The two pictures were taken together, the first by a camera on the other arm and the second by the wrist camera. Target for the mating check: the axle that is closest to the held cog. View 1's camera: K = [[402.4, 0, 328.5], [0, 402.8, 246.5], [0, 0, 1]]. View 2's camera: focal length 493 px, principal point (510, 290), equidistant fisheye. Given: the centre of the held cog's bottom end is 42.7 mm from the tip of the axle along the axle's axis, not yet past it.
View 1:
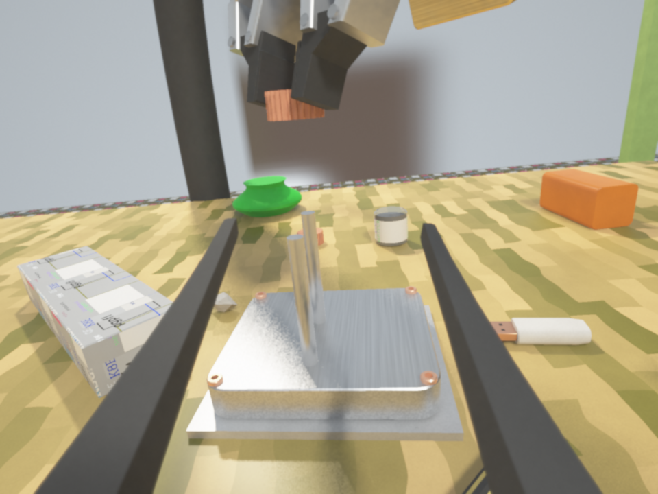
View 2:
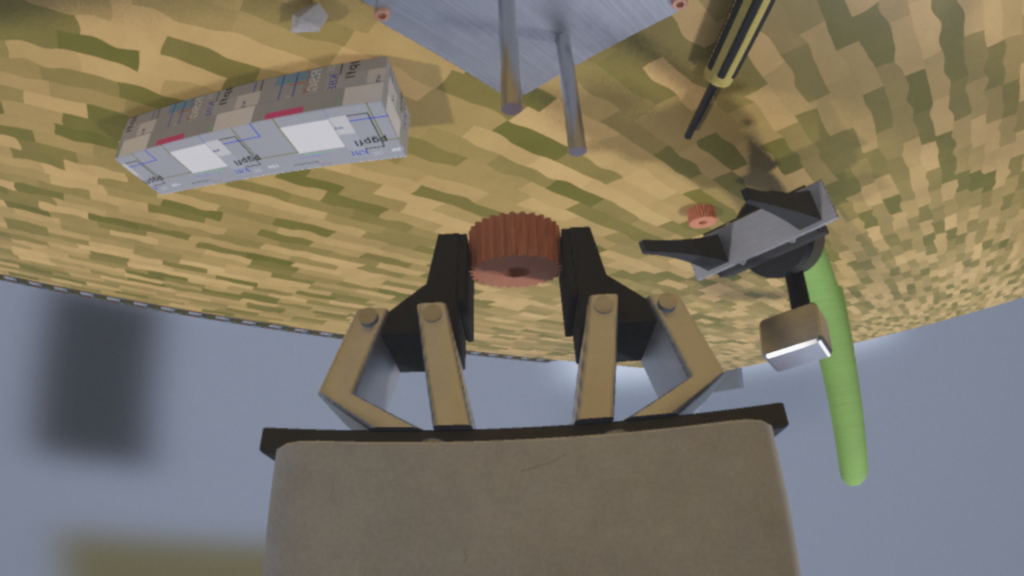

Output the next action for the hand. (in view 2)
Move the held cog 0.9 mm right. Then guide it straight on.

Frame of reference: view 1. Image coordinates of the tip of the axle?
(307, 212)

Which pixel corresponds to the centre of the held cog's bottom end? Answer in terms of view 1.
(296, 118)

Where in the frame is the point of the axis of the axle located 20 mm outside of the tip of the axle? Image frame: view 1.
(303, 170)

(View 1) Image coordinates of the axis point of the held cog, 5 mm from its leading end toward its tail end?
(295, 106)

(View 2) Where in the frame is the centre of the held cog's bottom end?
(514, 232)

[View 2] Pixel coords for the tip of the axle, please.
(511, 109)

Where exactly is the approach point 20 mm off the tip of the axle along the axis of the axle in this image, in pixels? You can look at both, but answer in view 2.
(514, 162)

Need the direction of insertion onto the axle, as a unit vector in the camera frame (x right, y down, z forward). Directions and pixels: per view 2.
[-0.04, -0.95, 0.30]

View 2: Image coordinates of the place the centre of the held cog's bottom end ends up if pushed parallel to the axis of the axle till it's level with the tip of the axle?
(508, 109)

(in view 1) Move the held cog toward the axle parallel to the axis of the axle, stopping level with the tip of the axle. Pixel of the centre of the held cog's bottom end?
(306, 212)
